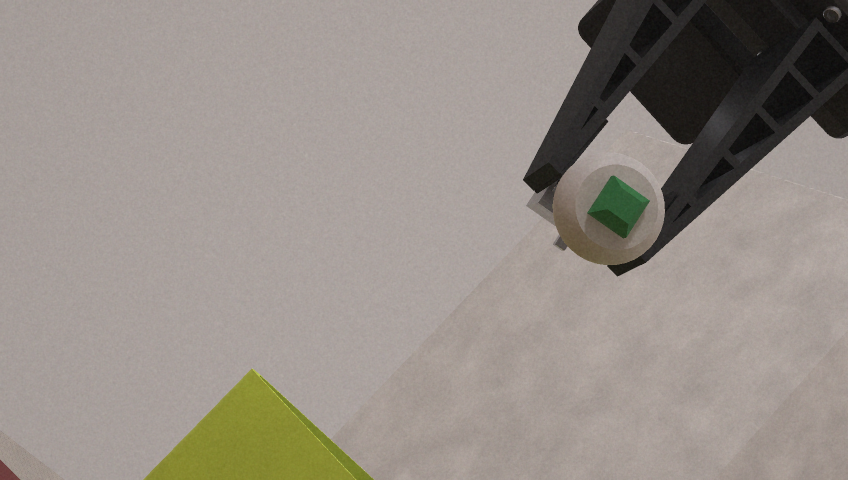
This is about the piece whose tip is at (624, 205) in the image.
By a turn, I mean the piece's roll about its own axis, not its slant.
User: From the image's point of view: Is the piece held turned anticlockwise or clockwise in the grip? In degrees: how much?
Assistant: 11° anticlockwise
